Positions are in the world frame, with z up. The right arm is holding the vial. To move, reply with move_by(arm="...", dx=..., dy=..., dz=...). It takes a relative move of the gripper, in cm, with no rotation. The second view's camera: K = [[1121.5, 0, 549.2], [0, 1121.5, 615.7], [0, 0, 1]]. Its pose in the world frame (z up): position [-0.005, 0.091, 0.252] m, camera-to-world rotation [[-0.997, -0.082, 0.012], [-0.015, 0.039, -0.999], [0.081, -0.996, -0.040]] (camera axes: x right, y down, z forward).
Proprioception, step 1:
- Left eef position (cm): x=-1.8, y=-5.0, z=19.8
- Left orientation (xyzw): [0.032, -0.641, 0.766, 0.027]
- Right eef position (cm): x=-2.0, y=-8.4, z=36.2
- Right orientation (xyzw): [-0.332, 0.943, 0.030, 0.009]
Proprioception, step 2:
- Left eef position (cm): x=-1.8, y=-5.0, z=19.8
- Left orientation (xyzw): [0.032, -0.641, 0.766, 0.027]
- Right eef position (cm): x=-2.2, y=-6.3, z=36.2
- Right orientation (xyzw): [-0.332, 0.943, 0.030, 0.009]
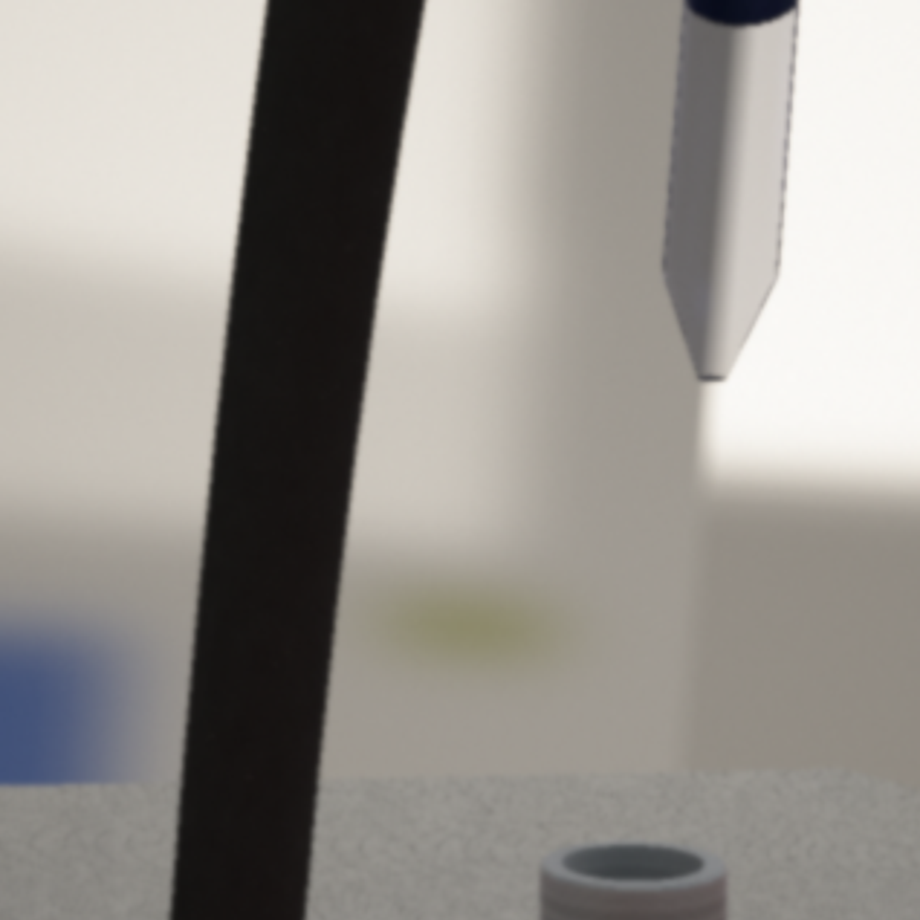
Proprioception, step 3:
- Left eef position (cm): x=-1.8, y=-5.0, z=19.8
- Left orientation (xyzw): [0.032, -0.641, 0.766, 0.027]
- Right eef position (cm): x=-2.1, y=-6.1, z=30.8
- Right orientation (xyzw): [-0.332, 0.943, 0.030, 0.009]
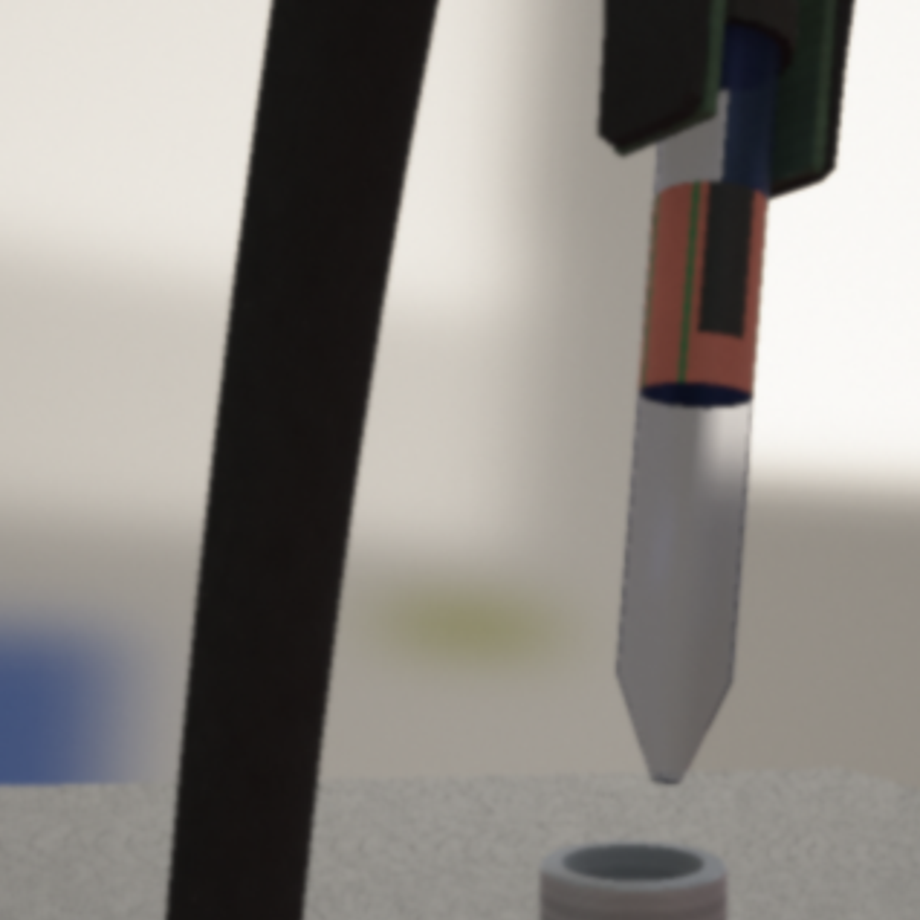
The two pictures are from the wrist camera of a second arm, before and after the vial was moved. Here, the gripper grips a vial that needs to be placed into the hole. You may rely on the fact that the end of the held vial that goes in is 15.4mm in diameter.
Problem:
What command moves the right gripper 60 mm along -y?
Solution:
move_by(arm="right", dx=0.0, dy=-6.0, dz=0.0)
